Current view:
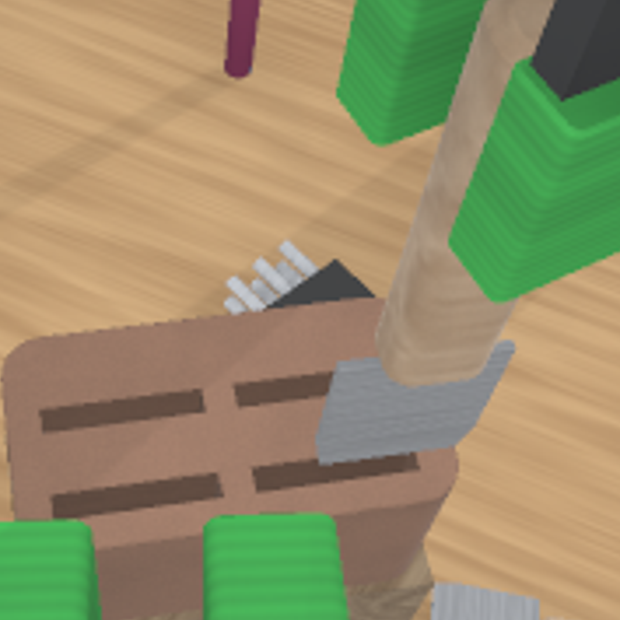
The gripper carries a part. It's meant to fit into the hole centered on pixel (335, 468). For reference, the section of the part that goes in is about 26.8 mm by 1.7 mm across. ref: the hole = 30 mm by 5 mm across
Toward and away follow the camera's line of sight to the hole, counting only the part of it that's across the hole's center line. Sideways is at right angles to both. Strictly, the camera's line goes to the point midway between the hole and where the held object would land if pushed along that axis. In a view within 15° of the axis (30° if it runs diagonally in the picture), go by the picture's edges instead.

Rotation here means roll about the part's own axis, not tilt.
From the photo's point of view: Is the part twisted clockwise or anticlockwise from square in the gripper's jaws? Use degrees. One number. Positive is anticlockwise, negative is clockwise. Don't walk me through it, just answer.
-18
